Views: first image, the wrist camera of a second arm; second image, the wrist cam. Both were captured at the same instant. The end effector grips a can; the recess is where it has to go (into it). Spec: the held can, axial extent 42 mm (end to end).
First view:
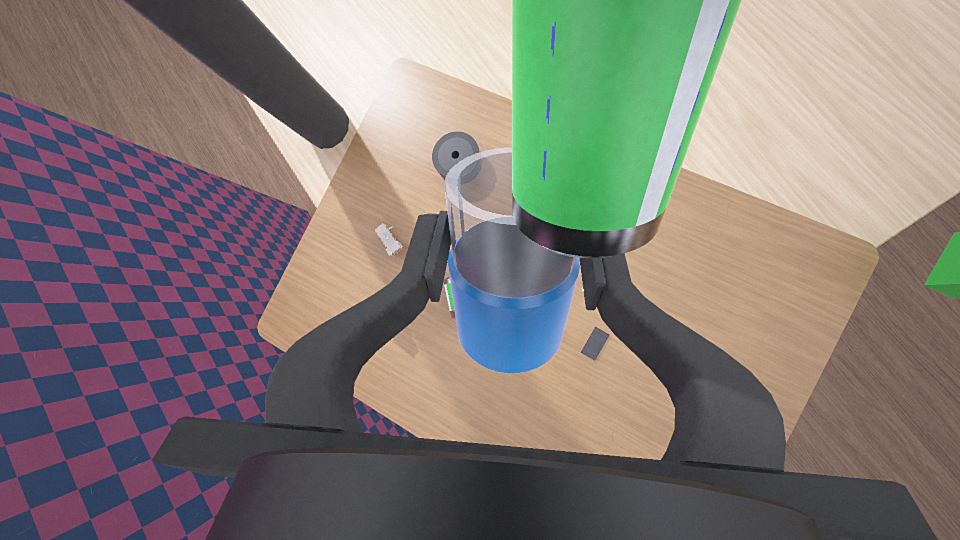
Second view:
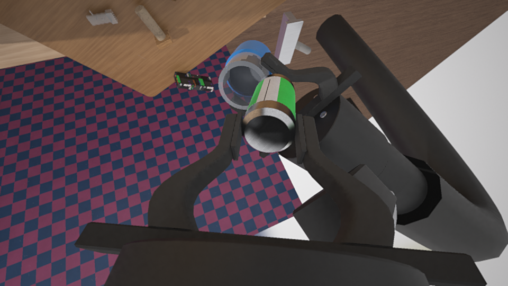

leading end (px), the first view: [581, 221]
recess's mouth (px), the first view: [516, 180]
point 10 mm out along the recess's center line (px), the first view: [519, 131]
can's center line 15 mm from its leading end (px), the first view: [596, 128]
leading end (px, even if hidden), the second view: [275, 92]
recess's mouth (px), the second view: [242, 87]
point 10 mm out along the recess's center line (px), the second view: [240, 94]
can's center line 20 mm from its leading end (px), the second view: [272, 108]
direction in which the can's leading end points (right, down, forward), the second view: [0.17, -0.63, 0.76]
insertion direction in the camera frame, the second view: [0.11, -0.63, 0.77]
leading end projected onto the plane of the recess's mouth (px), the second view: [275, 90]
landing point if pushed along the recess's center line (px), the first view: [578, 231]

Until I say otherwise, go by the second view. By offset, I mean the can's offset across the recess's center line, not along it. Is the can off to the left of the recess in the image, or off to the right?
It's off to the right.

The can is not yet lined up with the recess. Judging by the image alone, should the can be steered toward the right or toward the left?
Toward the left

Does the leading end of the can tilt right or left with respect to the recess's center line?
right

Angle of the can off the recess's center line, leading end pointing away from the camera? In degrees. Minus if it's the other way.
-1
